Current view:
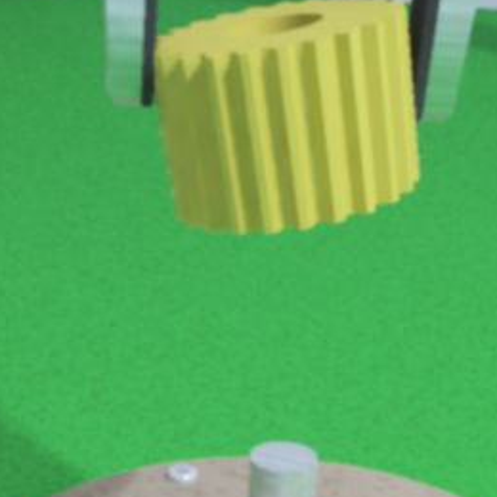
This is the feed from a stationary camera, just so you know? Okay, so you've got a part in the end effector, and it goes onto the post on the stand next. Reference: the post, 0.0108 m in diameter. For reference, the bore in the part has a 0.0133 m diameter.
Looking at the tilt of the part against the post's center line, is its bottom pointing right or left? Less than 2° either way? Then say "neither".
Right
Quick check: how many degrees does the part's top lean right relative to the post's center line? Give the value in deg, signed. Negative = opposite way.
-11
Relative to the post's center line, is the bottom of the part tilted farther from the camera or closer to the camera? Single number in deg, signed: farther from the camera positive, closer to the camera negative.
1
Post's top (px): [283, 456]
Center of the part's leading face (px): [296, 193]
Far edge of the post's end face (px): [284, 442]
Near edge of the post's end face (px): [282, 471]
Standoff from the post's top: 41.4 mm
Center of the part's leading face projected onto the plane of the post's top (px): [280, 455]
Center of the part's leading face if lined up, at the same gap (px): [300, 193]
